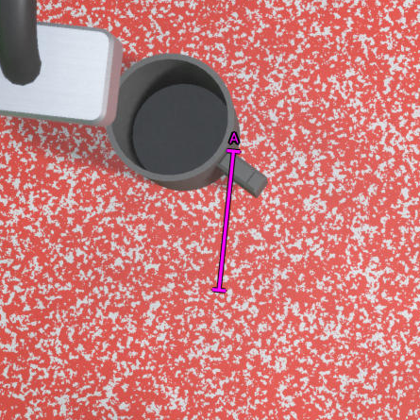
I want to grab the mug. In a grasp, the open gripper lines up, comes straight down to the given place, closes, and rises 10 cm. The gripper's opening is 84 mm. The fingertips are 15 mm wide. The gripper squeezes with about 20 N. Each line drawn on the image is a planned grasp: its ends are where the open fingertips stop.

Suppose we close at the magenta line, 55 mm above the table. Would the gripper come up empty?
Yes
